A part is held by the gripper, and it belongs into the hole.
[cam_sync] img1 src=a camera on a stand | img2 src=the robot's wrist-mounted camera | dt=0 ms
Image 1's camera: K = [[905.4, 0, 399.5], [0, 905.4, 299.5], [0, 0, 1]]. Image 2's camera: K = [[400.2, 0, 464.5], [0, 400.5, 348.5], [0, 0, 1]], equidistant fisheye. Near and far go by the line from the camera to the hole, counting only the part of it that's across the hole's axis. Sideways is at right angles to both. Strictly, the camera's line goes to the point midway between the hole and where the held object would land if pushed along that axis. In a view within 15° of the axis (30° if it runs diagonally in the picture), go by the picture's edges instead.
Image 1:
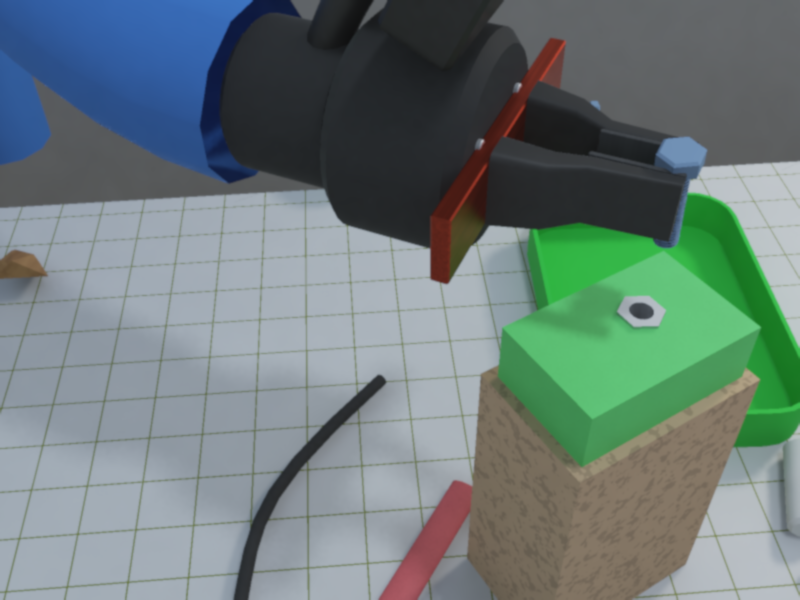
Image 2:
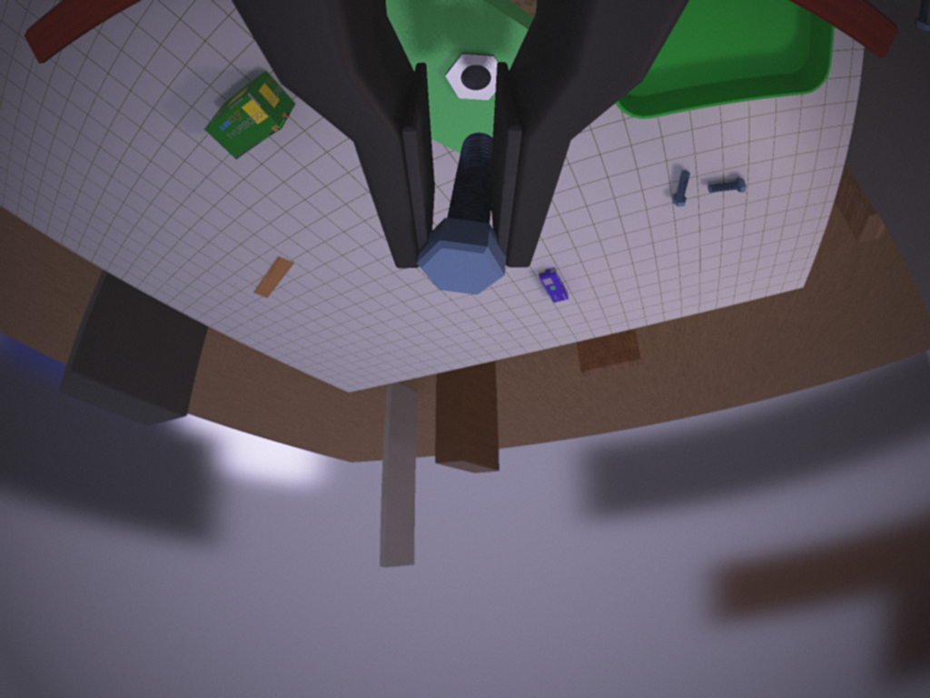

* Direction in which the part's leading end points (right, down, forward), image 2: [0.11, -0.88, 0.46]
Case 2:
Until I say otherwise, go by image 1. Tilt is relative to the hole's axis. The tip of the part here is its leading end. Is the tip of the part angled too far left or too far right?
Too far right
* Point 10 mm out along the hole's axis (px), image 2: (477, 93)
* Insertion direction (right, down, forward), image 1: [0.01, 0.72, 0.69]
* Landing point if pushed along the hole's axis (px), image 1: (647, 312)
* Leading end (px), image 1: (665, 240)
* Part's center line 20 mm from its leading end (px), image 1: (673, 193)
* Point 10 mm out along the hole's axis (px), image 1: (646, 289)
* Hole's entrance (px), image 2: (475, 77)
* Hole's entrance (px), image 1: (641, 310)
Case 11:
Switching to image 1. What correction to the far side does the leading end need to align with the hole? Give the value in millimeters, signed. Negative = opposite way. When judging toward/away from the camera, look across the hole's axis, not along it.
0
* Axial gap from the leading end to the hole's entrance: 32 mm
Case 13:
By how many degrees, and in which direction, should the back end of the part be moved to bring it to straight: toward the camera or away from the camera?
7°, away from the camera
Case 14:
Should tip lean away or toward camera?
toward
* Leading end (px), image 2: (480, 146)
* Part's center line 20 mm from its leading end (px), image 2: (471, 203)
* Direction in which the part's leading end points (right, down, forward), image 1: [0.09, 0.65, 0.76]
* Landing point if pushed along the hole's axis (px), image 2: (476, 83)
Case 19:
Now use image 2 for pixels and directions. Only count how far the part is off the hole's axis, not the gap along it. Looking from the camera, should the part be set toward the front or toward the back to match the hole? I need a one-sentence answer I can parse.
It should be set toward the front.
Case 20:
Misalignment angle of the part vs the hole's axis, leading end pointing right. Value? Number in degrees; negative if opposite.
+7
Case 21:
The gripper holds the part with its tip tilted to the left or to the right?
The tip is tilted to the right.
